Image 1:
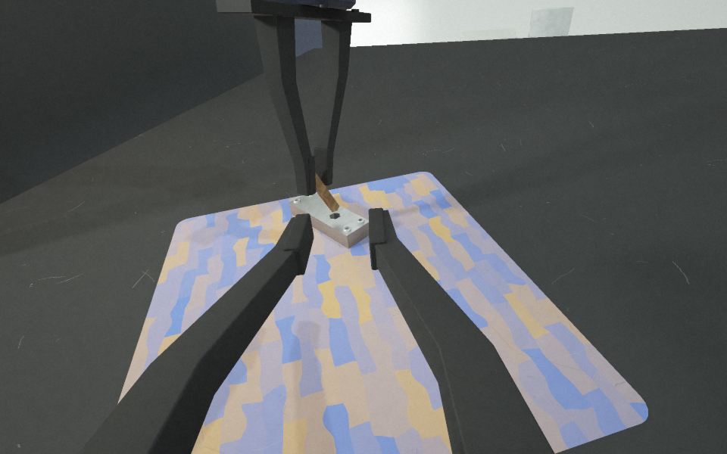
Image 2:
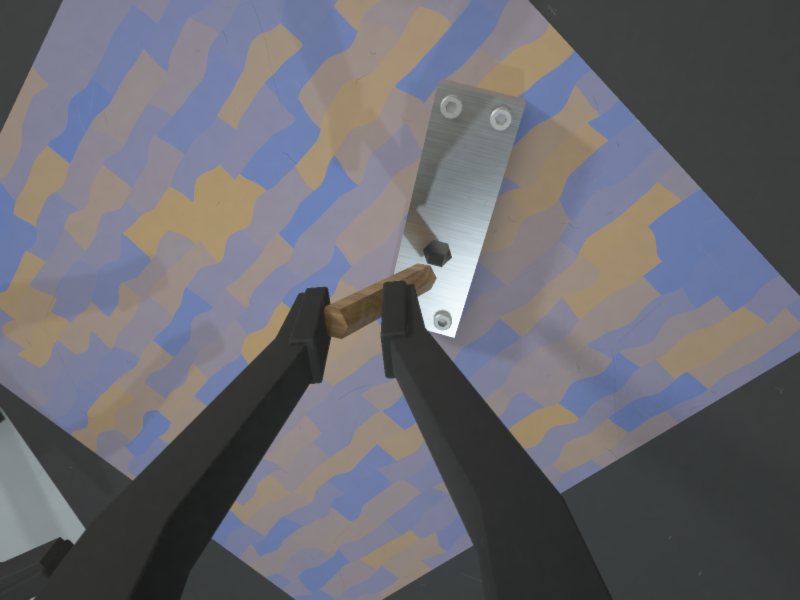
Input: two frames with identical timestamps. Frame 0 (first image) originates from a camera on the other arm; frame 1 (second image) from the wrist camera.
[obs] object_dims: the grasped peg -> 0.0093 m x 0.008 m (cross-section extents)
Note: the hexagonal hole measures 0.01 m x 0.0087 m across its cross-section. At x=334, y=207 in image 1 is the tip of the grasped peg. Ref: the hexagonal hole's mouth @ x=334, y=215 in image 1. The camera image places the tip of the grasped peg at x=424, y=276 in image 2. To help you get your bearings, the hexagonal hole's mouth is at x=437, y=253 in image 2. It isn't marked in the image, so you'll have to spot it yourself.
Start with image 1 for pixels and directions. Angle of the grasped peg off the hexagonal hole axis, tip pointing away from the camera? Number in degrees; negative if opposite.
16

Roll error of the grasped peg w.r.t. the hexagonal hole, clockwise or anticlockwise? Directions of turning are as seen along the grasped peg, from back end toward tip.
anticlockwise

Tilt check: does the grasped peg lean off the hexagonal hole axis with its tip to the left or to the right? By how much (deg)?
right, 19 degrees

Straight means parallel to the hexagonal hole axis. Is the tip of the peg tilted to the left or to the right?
The tip is tilted to the right.

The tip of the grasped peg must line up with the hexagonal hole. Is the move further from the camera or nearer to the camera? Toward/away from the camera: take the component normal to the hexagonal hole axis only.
further

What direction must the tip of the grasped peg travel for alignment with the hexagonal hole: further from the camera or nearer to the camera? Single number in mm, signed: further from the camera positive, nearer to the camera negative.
5
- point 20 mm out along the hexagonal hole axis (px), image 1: x=331, y=195
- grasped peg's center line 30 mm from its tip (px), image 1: x=317, y=184
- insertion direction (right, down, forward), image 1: [0.09, 0.82, 0.57]
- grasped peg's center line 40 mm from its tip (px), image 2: x=344, y=317
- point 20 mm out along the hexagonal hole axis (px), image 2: x=430, y=277
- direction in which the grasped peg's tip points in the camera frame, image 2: [0.57, -0.30, 0.77]
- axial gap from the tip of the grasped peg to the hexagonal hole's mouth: 11 mm
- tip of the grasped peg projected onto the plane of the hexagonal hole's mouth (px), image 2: x=428, y=263
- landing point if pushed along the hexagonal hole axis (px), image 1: x=336, y=218

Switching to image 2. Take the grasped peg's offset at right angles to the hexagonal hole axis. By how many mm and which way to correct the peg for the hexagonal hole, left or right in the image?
2 mm right

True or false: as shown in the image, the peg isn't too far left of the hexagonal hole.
False
